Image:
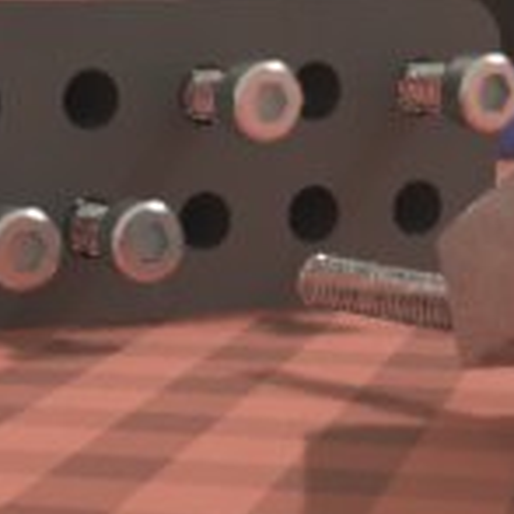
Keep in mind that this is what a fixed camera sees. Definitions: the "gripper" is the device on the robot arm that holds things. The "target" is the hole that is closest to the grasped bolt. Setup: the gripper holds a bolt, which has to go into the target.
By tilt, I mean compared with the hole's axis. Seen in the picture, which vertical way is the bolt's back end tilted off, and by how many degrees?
Up, 2°
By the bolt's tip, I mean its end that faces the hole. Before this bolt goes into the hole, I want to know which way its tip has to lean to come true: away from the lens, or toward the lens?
Away from the lens
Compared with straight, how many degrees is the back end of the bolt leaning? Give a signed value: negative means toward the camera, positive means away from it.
+9°
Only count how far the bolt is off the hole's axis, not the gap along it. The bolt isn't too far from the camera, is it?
No, it isn't.
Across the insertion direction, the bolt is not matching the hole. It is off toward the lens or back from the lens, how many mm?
Toward the lens, 2 mm.
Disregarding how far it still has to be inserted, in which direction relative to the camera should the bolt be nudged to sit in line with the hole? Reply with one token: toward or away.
away
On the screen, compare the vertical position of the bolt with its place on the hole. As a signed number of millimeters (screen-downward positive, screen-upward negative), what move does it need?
-3 mm
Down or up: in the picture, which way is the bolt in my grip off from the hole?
down
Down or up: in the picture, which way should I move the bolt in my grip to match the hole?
up
